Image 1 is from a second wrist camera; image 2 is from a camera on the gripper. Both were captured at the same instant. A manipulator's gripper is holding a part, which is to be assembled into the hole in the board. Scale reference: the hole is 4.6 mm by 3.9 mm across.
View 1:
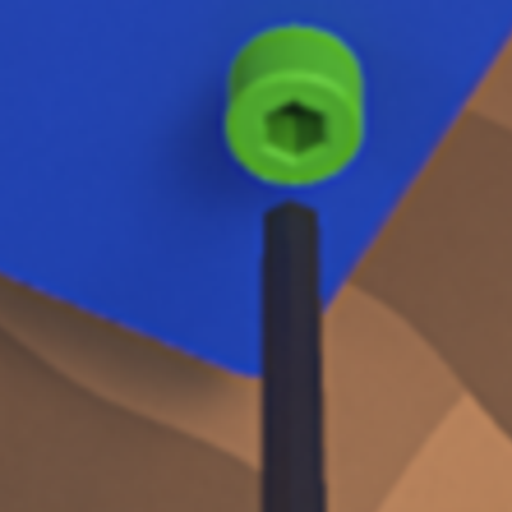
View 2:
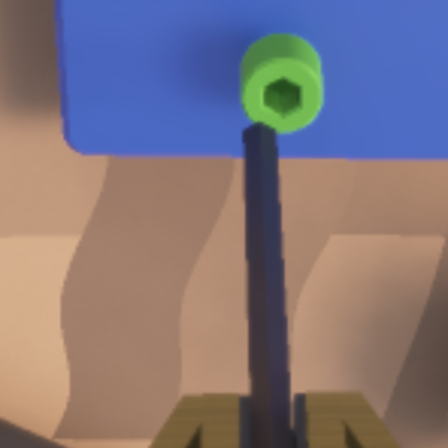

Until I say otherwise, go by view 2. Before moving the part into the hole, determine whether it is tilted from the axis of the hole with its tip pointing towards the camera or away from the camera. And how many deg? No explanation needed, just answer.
towards, 0.7°

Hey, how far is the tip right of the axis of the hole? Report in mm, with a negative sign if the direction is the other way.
-3

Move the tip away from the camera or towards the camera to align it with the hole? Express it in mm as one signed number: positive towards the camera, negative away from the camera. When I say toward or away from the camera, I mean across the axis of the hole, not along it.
1

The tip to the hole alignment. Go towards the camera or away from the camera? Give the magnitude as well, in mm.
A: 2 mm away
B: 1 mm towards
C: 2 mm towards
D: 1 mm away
B
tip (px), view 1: (291, 222)
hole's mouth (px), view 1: (294, 132)
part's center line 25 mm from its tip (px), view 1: (293, 478)
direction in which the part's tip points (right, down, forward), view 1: [-0.01, -0.48, 0.88]
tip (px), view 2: (259, 137)
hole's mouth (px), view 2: (281, 97)
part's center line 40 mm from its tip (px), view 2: (268, 365)
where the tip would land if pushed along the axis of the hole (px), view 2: (259, 107)
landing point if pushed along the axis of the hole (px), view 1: (292, 165)

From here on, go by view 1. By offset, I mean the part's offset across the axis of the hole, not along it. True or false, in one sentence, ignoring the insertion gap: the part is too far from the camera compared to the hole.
True, it is too far from the camera.

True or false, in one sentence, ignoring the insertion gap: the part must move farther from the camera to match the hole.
False, it must not move farther from the camera.
